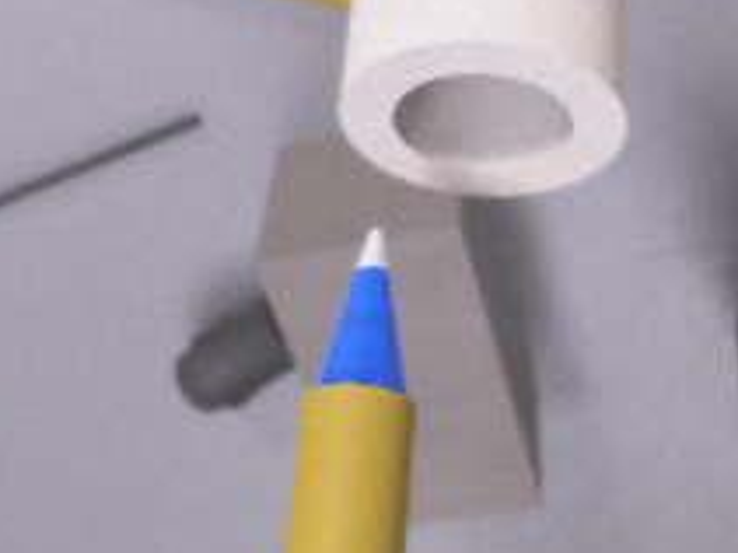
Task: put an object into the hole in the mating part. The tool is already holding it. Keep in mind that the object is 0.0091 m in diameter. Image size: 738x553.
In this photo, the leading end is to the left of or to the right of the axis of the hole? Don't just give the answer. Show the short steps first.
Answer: Leading end at [377, 231], hole at [482, 125]
Gap along the axis ≈ 11.2 mm
Pushed straight in, it lands at [388, 117]
Its miss has a component of 93.9 px left
Scale that way ≈ 11.47 px/mm
Offset = 93.9 / 11.47 = 8.2 mm
Answer: Left
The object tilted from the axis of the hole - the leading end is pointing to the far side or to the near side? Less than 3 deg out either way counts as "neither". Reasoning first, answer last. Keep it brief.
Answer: If it were straight, the object would be seen about 63° from end-on
It's seen about 63° from end-on
Its back end leans 63 - 63 = 0°
Answer: neither
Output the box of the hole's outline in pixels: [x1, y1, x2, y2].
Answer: [391, 73, 572, 170]
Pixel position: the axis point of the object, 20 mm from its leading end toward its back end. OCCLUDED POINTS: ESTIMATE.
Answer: [354, 460]
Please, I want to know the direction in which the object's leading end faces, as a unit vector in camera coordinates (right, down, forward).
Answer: [0.06, -0.90, 0.44]
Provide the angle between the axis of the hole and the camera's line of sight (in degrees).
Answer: 58 deg
